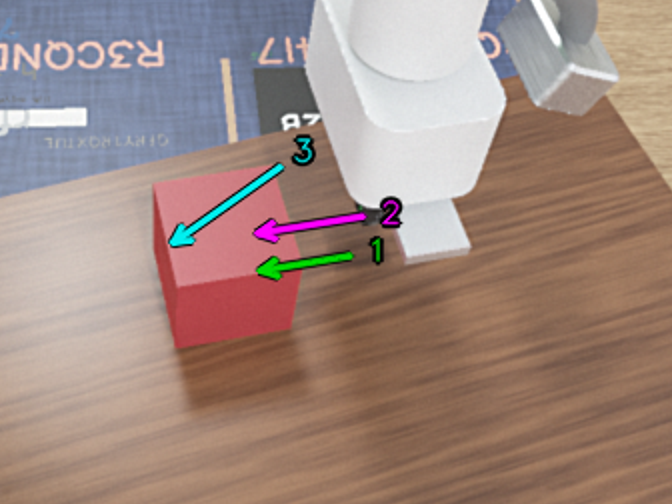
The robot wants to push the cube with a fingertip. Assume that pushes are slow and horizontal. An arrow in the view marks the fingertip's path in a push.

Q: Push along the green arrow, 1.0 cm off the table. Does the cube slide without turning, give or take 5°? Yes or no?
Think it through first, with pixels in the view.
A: The push goes from (349, 255) to (260, 270).
In the view, it goes mostly left.
The center of mass is at (223, 257). Projected to the push's height, it's at (221, 276).
The push's line passes through the center of mass.
Pushing left, through the center of mass, slides it with almost no turn.
Answer: Yes
